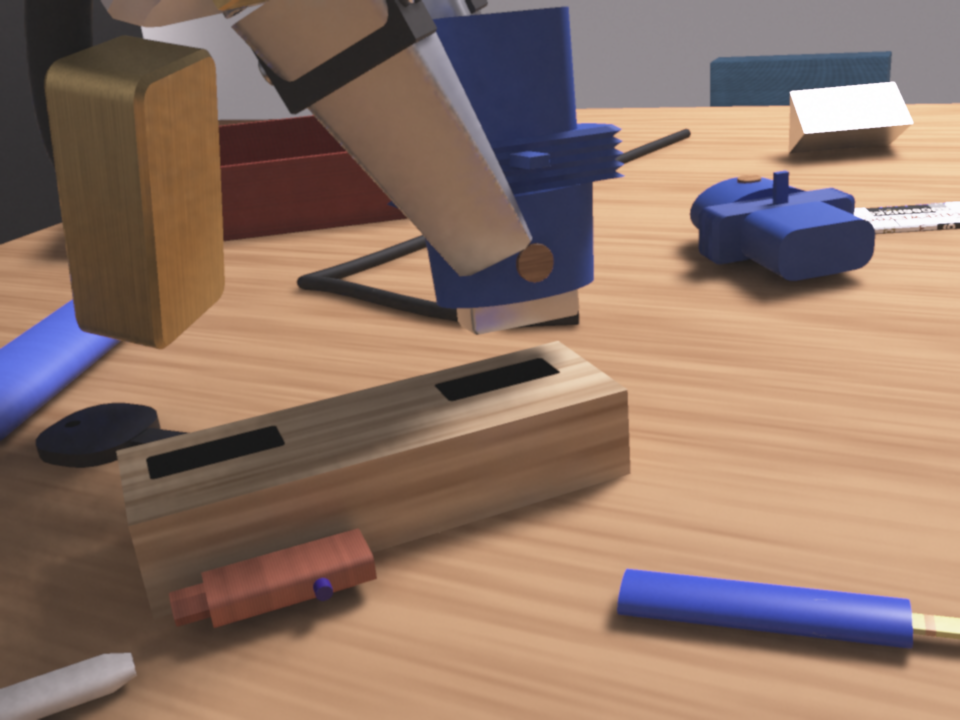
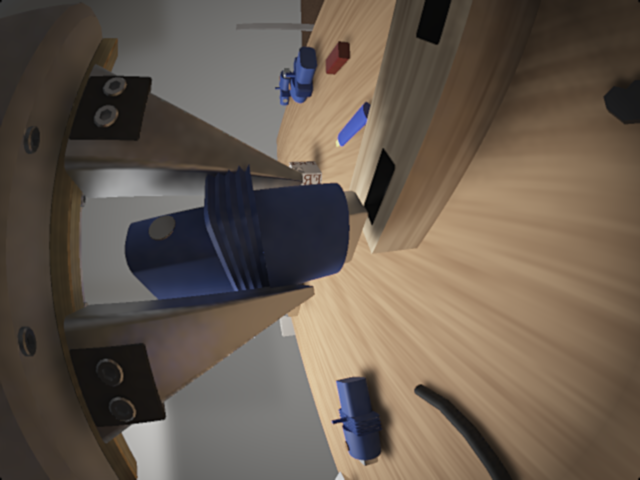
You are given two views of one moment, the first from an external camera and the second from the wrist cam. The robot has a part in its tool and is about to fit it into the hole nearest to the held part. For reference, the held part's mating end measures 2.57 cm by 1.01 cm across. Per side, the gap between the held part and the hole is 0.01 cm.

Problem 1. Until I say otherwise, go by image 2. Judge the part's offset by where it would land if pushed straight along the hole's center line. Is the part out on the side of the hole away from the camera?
Yes
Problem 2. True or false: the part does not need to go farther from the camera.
True
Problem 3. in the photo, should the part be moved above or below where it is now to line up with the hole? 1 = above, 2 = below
1
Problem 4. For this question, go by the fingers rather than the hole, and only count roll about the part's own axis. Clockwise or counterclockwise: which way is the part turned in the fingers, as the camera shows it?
counterclockwise
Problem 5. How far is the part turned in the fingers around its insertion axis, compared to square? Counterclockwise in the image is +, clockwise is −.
32°
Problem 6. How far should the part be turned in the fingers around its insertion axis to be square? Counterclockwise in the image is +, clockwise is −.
-32°
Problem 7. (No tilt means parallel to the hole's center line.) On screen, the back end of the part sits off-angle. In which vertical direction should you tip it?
Up
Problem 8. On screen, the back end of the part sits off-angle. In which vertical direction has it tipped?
Down
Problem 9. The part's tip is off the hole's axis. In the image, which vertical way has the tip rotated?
Up
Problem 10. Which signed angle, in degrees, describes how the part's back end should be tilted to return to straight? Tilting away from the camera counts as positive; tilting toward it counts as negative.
+3°
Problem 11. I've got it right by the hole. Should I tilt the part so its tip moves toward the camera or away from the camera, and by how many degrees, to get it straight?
Tip toward the camera, 3°
